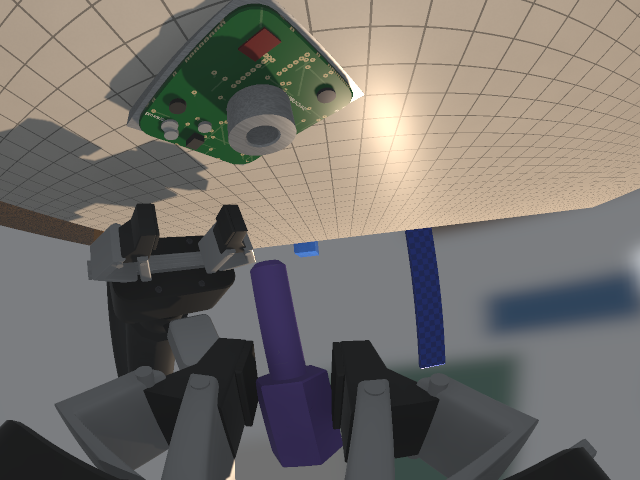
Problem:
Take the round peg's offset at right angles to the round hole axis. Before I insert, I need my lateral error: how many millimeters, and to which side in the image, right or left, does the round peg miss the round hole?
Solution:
5 mm, left
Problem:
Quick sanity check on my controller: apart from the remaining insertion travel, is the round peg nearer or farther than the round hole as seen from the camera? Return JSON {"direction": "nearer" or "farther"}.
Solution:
{"direction": "farther"}
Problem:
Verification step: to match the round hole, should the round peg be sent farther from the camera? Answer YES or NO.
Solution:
NO
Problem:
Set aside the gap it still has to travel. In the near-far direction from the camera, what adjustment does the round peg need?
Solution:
Move it nearer the camera.
